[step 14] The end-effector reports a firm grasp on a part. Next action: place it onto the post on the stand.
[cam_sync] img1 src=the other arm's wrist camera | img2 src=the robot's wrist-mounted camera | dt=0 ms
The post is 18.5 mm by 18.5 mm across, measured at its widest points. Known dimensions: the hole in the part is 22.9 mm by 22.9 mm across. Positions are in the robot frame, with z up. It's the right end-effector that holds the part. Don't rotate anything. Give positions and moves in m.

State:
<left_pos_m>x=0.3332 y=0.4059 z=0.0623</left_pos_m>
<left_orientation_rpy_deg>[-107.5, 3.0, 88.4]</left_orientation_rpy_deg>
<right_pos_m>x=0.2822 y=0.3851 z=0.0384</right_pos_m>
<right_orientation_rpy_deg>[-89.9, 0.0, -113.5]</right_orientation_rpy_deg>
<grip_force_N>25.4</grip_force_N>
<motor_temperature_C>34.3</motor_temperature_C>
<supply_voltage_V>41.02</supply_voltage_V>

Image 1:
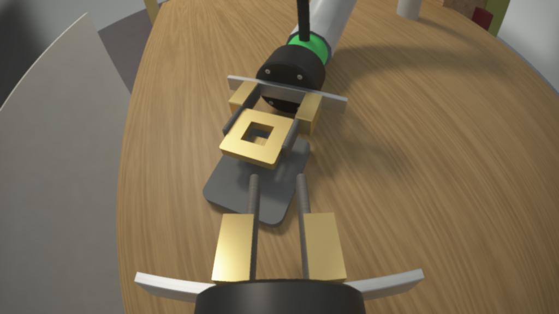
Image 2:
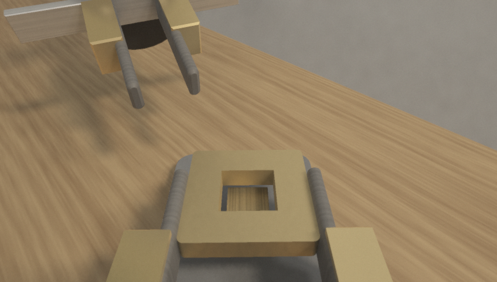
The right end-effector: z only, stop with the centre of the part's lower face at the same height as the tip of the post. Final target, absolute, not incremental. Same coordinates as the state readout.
x=0.2822 y=0.3851 z=0.0352
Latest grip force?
25.4 N
